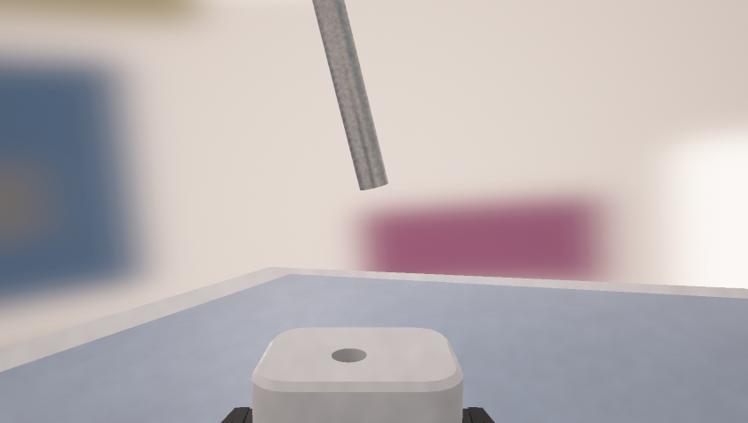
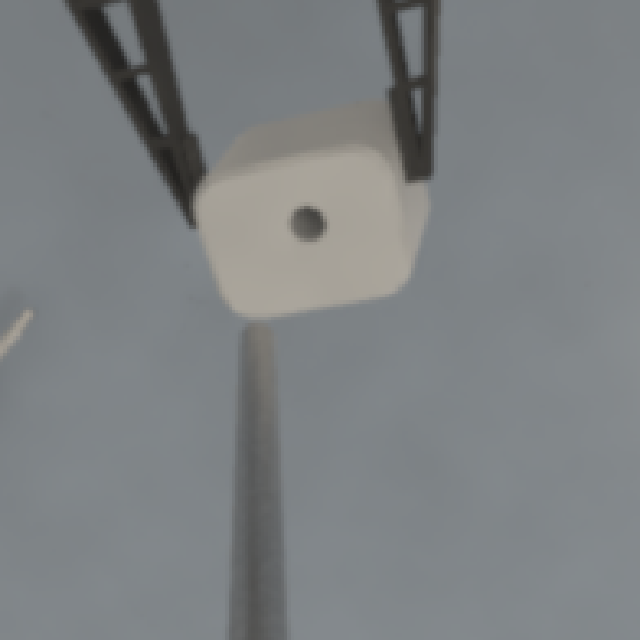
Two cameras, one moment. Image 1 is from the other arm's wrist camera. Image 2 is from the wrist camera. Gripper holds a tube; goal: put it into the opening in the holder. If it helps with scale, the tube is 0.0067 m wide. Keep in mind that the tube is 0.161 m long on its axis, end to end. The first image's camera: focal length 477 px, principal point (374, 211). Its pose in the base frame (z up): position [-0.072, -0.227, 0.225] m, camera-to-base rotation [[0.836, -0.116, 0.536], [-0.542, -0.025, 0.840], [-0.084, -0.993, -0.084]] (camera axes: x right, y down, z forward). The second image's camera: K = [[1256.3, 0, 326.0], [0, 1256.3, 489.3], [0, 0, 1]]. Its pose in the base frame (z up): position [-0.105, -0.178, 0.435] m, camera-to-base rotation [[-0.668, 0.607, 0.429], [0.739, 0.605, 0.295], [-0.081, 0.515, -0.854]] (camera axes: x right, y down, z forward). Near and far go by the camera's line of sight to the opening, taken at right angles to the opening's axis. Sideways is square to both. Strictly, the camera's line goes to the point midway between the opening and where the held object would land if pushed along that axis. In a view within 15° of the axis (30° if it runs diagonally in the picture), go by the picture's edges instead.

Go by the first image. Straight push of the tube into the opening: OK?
Not yet. Tilt the tube's back end 13.9° right and 3.5° farther from the camera, pivoting on its tip. Move the tube 5.7 mm left and 8.5 mm closer to the camera. Then slide it straight in.
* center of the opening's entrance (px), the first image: (349, 355)
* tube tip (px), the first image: (374, 186)
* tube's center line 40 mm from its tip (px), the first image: (329, 7)
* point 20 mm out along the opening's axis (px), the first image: (348, 265)
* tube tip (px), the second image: (257, 339)
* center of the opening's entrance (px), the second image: (307, 224)
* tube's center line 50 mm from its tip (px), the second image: (257, 440)
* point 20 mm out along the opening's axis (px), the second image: (289, 259)
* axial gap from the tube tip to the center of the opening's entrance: 36.4 mm
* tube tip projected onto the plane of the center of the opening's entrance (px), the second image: (293, 267)
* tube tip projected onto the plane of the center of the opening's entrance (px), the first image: (374, 340)
